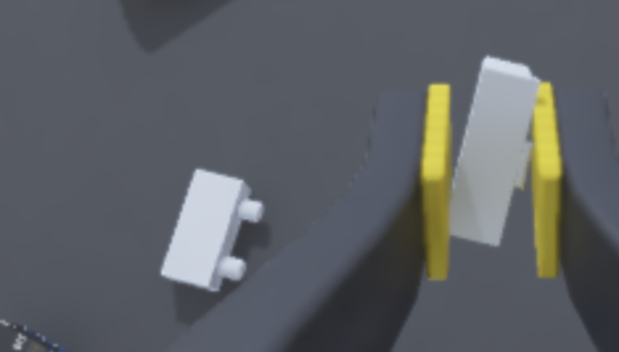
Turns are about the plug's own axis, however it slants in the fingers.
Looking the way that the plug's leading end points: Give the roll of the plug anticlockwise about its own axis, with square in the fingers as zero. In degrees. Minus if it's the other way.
-14.7
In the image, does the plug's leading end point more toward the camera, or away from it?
away
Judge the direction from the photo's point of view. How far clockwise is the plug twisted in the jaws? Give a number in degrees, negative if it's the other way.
+14.7
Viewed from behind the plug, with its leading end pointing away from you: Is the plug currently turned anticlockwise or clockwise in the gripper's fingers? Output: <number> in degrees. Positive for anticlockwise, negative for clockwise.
-14.7
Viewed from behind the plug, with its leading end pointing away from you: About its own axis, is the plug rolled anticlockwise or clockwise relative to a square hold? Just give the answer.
clockwise
